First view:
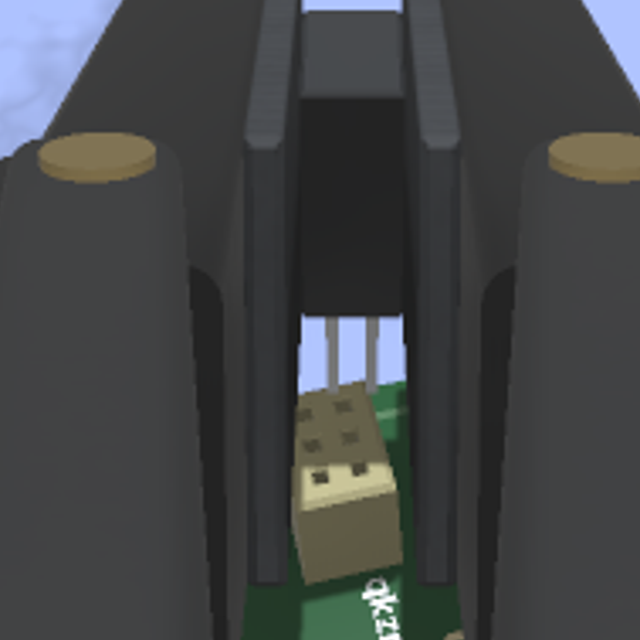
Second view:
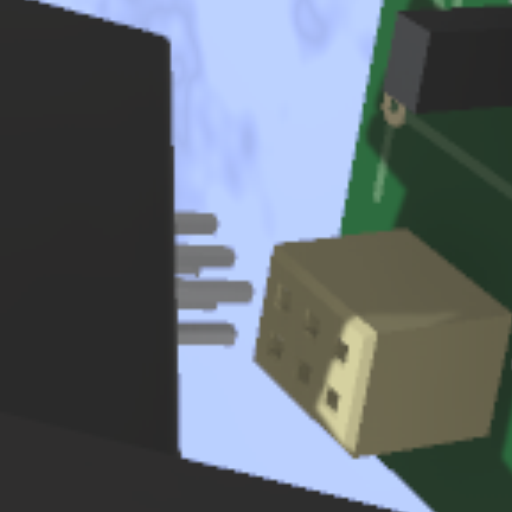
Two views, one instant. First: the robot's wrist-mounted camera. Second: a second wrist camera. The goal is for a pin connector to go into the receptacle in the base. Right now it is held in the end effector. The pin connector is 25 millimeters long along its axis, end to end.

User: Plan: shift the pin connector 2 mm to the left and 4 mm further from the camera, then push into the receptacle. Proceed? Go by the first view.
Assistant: Not yet. That move goes the wrong way. Swing the pin connector's tail end 4° to the left and 8° nearer to the camera, pivoting on its tip. Twist it 12° anticlockwise, as seen from its tail end. Shift the pin connector 2 mm to the left and 4 mm nearer to the camera. Then push it straight in.
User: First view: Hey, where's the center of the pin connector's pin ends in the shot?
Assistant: (352, 361)
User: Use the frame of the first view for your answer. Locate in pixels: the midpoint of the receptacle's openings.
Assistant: (331, 440)
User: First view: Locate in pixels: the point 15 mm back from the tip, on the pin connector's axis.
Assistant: (352, 179)
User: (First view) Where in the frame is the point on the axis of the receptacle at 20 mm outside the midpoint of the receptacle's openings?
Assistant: (308, 230)
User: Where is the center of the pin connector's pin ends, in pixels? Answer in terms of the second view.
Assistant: (223, 278)
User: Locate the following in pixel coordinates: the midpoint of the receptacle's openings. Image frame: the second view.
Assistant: (306, 349)
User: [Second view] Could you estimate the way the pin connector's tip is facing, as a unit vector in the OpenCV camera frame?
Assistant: [0.90, 0.11, 0.42]
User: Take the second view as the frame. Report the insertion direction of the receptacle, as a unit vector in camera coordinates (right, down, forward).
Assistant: [0.86, -0.01, 0.50]
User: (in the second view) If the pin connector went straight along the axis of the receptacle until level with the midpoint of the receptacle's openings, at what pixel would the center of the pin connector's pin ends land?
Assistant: (276, 272)
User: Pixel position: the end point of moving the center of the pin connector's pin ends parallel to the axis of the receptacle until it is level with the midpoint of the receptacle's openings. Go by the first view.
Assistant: (355, 391)
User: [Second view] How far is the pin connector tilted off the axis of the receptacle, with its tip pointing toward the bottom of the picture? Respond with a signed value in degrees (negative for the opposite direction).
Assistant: 8
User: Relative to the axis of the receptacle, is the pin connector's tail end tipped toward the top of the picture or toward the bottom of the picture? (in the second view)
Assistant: Up
